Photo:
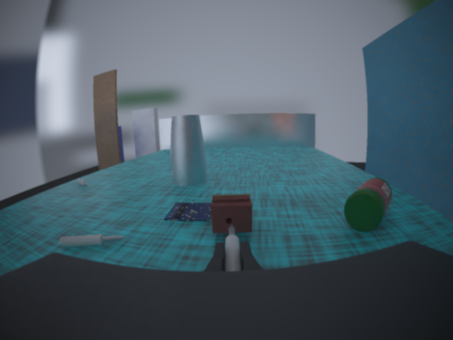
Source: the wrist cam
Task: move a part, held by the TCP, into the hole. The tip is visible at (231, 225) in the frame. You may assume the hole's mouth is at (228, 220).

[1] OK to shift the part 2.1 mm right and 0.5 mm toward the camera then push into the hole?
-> Not yet. That move goes the wrong way. Move the part 2.1 mm left and 0.5 mm toward the camera. Then push it straight in.

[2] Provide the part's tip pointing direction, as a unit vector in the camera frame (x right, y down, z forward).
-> [0.01, -0.22, 0.98]

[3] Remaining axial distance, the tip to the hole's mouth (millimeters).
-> 6.3 mm

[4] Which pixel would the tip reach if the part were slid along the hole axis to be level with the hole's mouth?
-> (231, 221)
